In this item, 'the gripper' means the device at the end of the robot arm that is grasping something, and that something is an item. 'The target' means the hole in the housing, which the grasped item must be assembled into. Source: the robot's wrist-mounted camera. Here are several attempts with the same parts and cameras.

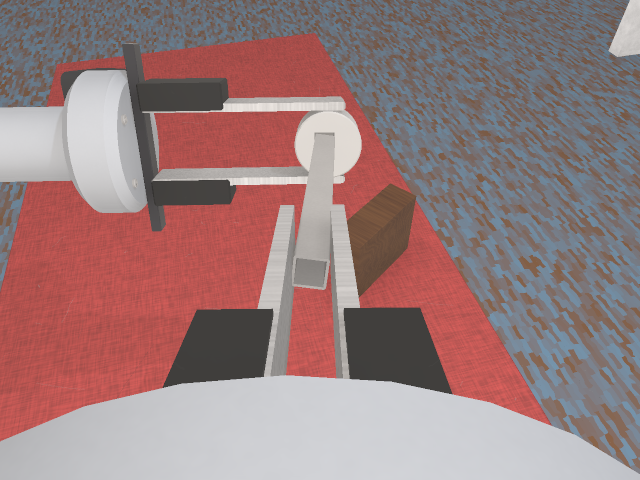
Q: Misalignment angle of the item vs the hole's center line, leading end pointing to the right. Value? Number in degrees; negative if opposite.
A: +2
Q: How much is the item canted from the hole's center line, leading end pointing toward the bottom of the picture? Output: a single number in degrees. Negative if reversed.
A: -3
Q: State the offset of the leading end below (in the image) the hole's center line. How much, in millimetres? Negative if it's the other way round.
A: -3.1
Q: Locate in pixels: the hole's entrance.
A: (324, 142)
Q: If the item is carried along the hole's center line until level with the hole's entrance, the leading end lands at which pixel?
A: (324, 136)

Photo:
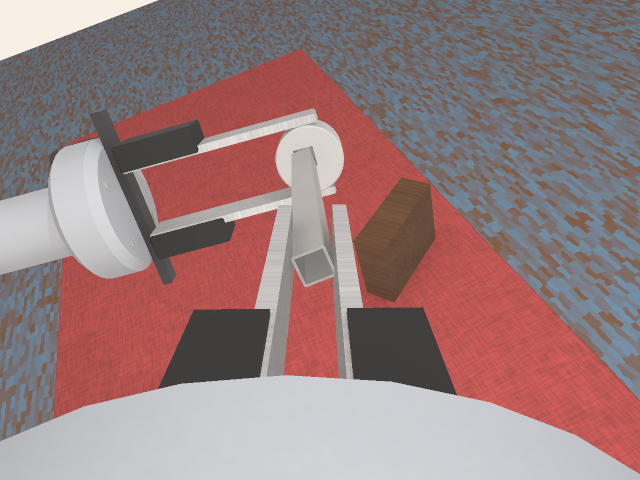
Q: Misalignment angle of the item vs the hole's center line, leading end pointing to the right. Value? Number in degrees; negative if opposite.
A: -3
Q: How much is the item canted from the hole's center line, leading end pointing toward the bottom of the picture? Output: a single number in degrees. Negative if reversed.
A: 0
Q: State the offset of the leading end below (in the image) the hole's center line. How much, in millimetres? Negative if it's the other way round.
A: -1.5
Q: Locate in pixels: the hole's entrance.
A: (305, 158)
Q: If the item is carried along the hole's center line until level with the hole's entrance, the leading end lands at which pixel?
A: (304, 155)

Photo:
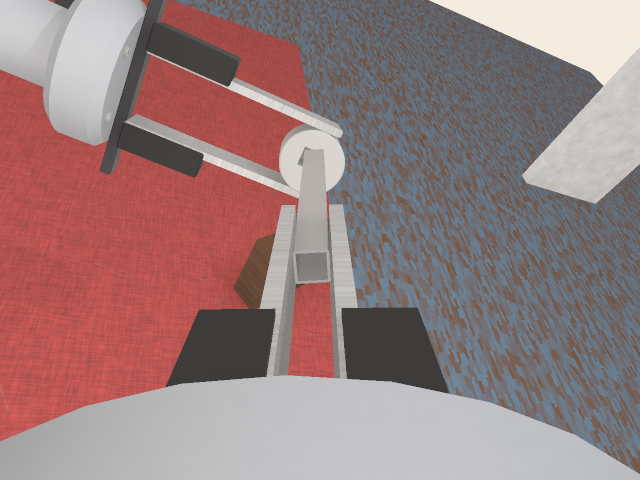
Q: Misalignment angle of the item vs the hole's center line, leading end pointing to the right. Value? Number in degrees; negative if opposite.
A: +3
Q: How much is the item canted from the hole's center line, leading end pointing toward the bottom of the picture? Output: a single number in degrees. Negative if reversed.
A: 0
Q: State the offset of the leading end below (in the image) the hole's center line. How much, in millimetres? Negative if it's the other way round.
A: -4.2
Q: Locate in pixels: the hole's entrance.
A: (310, 159)
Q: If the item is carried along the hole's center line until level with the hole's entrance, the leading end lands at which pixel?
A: (313, 151)

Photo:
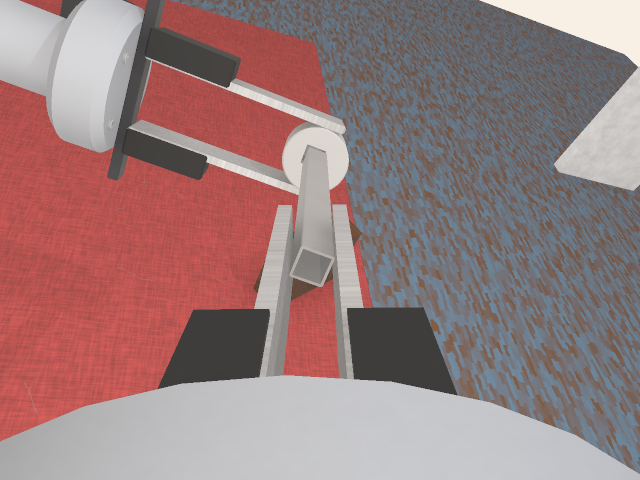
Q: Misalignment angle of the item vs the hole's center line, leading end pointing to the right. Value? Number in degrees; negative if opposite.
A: 0
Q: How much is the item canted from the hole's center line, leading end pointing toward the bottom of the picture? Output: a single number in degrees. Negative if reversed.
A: 0
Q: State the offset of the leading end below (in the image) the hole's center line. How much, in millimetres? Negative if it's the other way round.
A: -2.4
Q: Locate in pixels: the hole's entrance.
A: (313, 157)
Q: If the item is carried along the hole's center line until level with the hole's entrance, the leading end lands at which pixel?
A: (314, 152)

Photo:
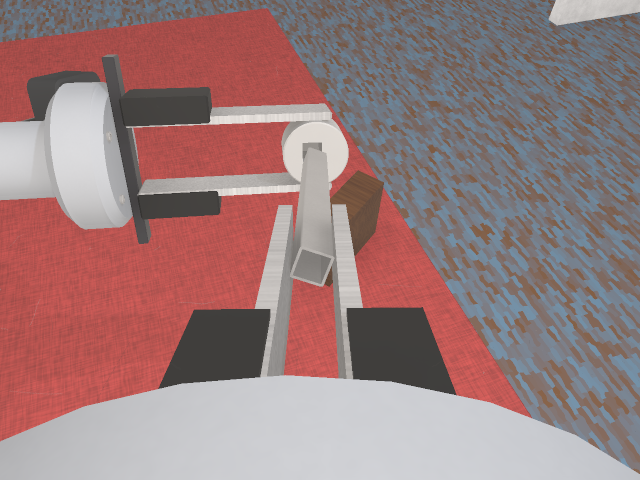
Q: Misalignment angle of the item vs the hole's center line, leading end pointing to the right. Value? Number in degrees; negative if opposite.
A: +4
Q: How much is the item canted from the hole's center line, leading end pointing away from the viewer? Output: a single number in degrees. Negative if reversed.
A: +6
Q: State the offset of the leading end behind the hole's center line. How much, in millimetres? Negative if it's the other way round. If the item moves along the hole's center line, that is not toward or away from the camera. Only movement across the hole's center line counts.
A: -2.3
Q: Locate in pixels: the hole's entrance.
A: (312, 152)
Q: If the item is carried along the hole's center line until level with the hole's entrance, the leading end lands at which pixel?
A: (311, 148)

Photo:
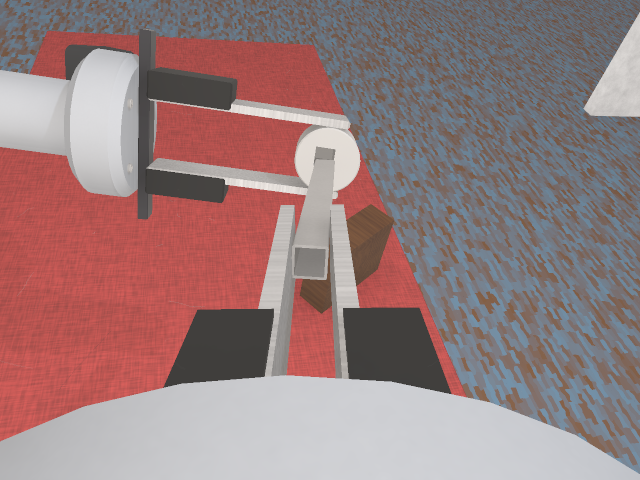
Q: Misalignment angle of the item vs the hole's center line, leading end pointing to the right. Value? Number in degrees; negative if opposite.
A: +3
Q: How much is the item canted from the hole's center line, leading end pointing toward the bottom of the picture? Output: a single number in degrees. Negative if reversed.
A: +3
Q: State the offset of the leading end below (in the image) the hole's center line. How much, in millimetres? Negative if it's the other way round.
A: +1.5
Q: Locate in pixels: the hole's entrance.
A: (324, 157)
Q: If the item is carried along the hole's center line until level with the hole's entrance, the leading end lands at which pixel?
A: (324, 160)

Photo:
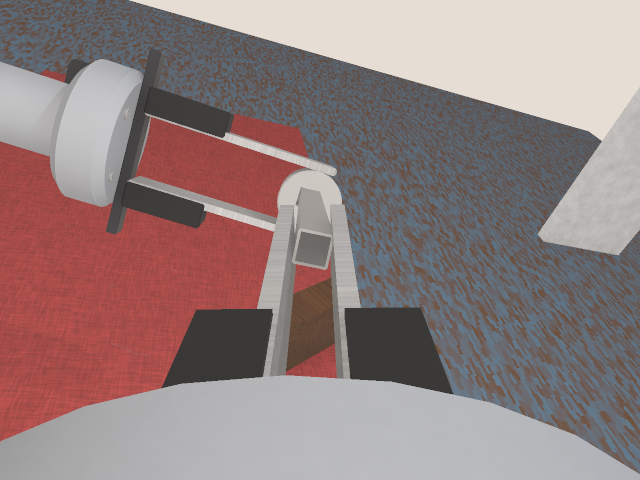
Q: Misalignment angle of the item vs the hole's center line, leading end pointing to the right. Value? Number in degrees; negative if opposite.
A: +1
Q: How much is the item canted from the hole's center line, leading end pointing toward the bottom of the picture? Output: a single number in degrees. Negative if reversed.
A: +1
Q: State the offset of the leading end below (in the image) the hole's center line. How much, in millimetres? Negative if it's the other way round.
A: -2.4
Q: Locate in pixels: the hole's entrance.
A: (307, 199)
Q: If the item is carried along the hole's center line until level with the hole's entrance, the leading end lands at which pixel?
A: (308, 194)

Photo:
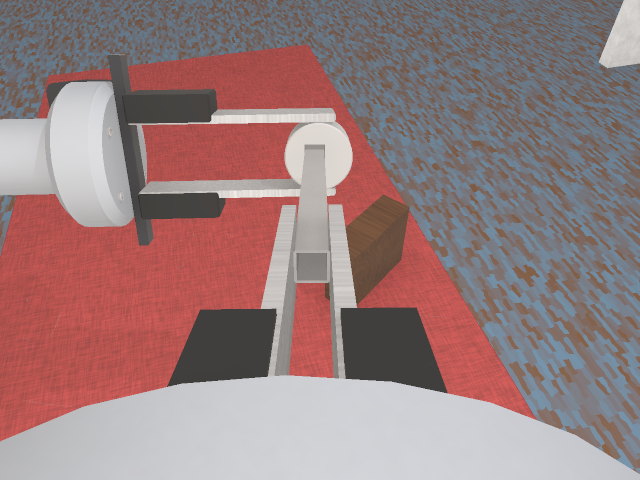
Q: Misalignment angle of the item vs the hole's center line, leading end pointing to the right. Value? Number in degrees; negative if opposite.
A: 0
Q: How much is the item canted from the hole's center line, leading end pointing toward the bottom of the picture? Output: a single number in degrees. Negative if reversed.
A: 0
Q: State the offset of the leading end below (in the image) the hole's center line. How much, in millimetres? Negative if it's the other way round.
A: 0.0
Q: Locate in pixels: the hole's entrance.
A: (314, 154)
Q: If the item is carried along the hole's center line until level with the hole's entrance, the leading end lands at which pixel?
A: (314, 154)
